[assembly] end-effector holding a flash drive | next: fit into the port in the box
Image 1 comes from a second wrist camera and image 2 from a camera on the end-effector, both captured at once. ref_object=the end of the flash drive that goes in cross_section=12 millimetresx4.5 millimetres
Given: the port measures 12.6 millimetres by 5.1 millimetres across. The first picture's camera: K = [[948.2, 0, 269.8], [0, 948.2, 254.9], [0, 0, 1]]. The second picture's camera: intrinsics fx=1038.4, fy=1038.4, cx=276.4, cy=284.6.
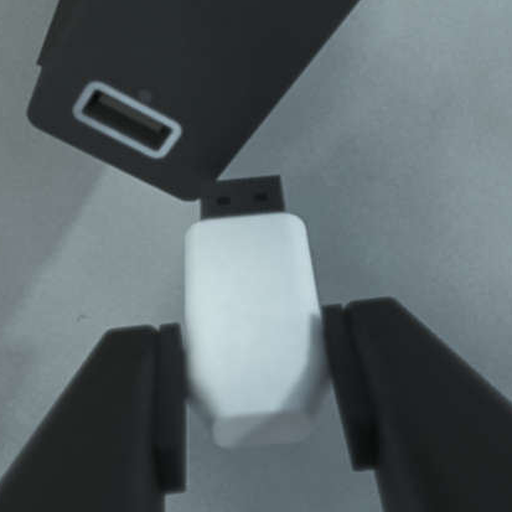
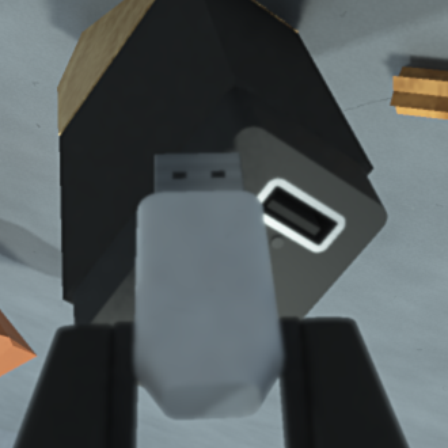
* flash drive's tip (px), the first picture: [241, 190]
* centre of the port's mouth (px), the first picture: [127, 120]
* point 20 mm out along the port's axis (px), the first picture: [108, 211]
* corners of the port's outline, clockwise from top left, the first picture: [95, 87], [174, 129], [157, 152], [79, 112]
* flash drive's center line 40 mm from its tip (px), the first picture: [257, 384]
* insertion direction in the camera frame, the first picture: [0.01, -0.68, 0.73]
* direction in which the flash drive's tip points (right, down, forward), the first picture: [-0.07, -0.61, 0.79]
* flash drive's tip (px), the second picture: [197, 166]
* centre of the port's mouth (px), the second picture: [298, 216]
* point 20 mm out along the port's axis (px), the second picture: [327, 288]
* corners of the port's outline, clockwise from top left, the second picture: [276, 184], [339, 222], [319, 246], [256, 209]
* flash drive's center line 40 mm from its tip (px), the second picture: [208, 358]
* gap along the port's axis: 2.9 mm
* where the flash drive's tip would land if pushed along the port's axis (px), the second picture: [195, 157]
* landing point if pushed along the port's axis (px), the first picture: [242, 177]

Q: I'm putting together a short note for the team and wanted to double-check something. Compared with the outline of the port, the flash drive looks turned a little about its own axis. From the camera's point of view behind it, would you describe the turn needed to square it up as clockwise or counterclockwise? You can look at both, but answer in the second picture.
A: Clockwise

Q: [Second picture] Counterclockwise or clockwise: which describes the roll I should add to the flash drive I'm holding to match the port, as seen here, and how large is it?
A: Clockwise, 37.0°.

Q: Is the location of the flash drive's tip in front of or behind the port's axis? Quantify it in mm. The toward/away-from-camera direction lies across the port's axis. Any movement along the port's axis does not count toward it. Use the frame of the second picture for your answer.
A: in front, 15.1 mm

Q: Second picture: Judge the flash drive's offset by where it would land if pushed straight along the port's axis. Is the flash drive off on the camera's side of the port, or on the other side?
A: the camera's side

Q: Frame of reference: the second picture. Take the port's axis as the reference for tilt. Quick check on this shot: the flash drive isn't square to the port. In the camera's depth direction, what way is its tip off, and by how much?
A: Toward the camera, 3.5°

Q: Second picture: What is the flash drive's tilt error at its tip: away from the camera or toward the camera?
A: The tip is off by 3.5° toward the camera.

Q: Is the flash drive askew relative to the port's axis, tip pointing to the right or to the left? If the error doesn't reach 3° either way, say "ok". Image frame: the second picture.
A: right

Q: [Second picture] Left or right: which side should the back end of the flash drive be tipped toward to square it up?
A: Right
